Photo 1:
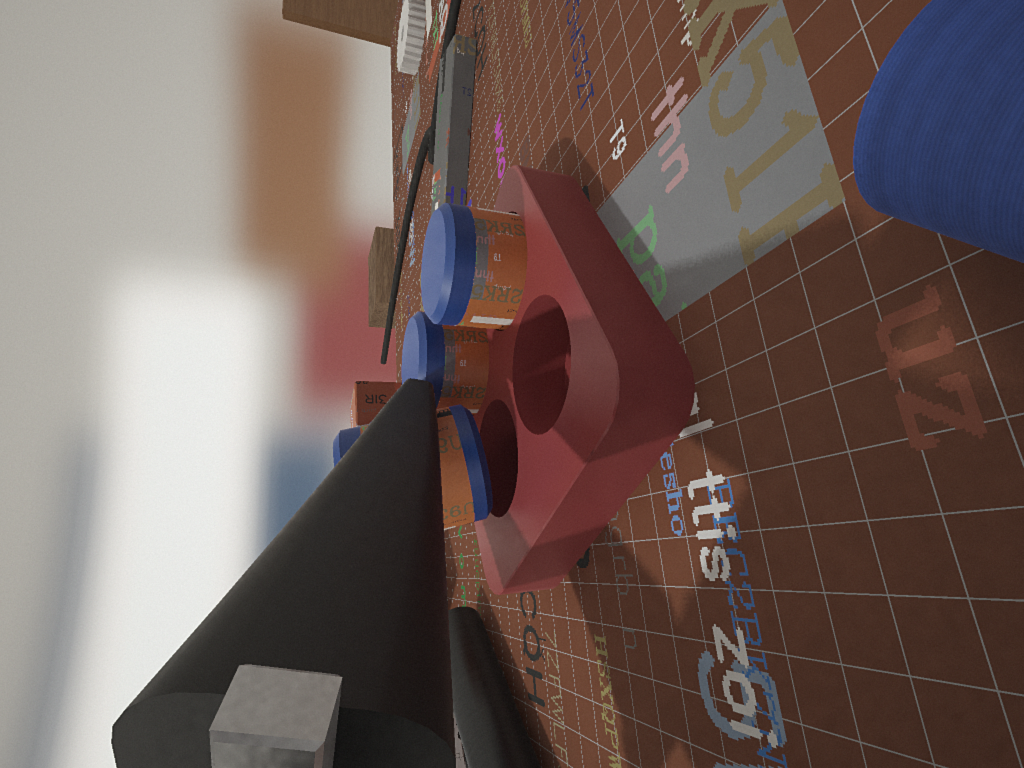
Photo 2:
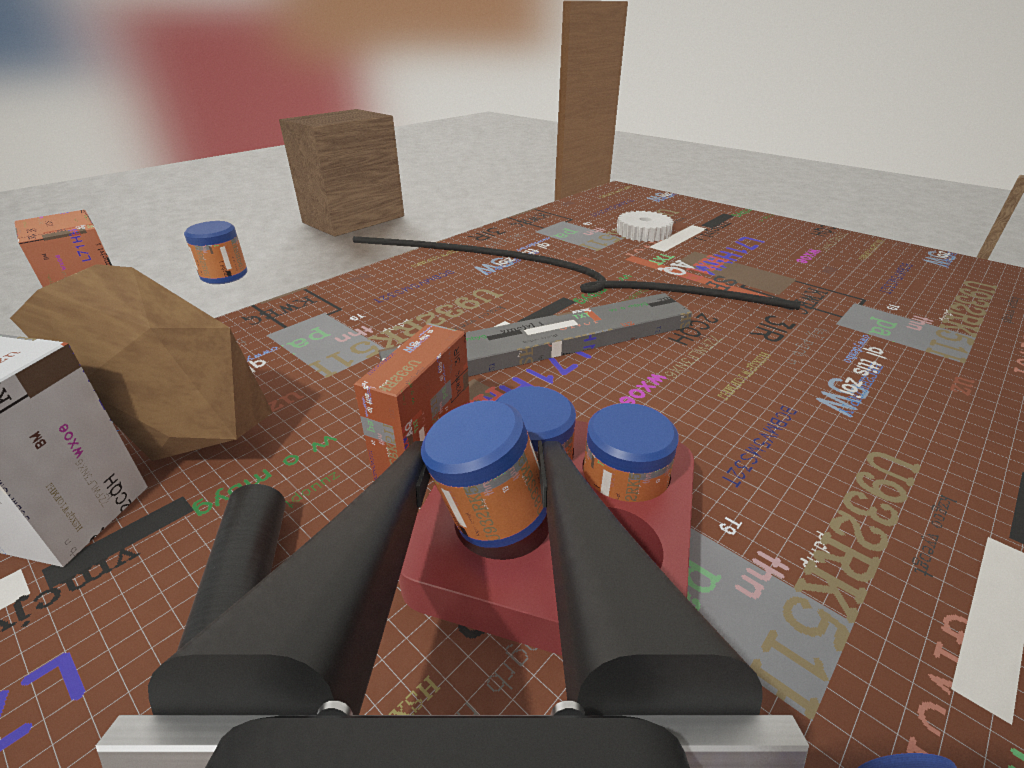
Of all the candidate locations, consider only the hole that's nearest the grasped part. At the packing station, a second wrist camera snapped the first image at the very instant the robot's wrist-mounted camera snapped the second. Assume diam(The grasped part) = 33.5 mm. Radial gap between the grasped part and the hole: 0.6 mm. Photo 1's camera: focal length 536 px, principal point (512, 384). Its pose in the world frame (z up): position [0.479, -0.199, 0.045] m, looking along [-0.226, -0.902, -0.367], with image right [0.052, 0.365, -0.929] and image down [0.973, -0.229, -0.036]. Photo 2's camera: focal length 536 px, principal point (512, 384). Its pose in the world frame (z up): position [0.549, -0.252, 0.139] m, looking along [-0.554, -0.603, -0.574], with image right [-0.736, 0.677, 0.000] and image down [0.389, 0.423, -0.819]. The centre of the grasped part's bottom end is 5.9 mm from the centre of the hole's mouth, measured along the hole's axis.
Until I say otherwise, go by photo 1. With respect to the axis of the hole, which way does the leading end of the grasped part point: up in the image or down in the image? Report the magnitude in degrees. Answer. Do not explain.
up, 12°

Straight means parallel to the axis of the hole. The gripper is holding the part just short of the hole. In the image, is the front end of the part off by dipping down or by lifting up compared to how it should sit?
up

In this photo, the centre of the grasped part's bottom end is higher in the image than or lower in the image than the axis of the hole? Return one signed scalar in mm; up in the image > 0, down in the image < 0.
-0.5

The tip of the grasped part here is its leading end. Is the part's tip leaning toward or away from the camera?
It's leaning toward the camera.

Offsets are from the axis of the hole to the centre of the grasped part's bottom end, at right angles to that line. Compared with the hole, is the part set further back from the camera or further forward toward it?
Further forward
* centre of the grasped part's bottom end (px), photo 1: (478, 459)
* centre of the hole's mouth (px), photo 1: (496, 457)
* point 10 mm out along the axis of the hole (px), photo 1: (463, 457)
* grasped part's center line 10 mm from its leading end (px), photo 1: (445, 467)
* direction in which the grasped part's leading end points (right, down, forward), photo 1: [0.96, -0.20, 0.22]
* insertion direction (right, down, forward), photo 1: [0.93, 0.04, 0.37]
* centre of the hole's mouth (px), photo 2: (502, 519)
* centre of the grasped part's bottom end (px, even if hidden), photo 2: (504, 511)
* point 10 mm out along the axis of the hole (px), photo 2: (502, 499)
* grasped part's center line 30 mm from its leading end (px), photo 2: (477, 448)
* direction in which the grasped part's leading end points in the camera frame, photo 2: [0.28, 0.79, 0.54]
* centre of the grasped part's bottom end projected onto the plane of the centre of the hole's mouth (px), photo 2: (504, 522)
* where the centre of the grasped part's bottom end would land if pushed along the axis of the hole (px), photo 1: (498, 459)
